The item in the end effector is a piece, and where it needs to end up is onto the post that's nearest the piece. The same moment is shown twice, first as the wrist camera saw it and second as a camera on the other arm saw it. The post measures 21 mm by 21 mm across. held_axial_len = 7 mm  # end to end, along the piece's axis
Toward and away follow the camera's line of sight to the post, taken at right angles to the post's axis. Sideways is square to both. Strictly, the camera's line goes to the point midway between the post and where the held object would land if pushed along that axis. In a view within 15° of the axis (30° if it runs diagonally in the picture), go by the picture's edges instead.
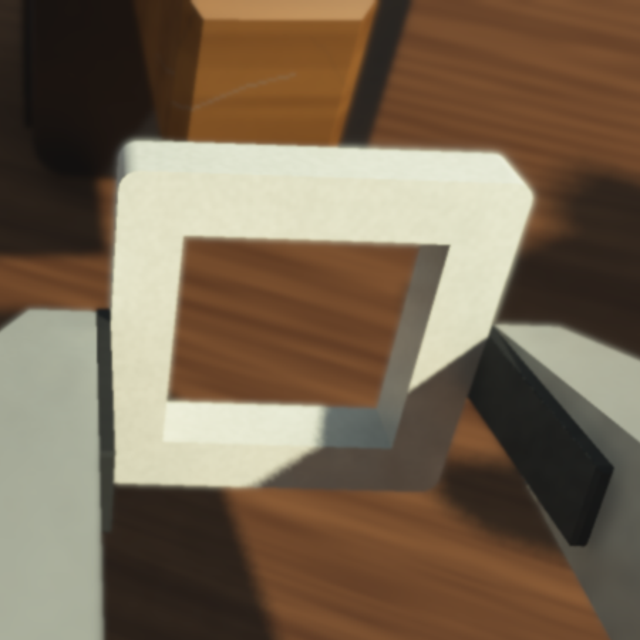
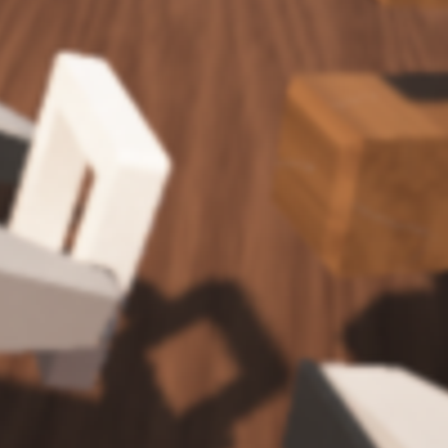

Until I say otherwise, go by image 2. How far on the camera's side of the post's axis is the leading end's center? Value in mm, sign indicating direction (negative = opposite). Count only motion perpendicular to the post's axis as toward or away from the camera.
-5.6

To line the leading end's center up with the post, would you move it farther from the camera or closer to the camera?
Closer

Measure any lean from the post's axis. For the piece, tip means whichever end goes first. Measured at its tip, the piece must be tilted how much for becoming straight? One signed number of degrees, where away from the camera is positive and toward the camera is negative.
-1.8°

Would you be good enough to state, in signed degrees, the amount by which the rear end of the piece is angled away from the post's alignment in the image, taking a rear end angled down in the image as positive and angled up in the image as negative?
-12.9°
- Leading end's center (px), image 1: (284, 312)
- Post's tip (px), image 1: (269, 91)
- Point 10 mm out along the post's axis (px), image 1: (286, 143)
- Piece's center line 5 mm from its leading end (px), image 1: (293, 340)
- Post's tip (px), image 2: (303, 174)
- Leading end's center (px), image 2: (99, 220)
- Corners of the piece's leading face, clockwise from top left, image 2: (103, 58), (172, 163), (92, 396), (42, 264)
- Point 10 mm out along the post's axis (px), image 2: (239, 178)
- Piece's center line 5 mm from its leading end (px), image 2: (65, 214)
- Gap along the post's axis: 28.8 mm
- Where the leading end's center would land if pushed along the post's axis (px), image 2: (288, 207)
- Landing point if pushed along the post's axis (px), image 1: (236, 141)

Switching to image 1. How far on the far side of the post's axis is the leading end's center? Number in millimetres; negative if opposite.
4.9

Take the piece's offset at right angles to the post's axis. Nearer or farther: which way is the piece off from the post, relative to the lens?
Farther

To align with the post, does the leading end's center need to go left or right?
Right

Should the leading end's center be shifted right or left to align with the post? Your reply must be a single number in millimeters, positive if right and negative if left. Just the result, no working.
5.2
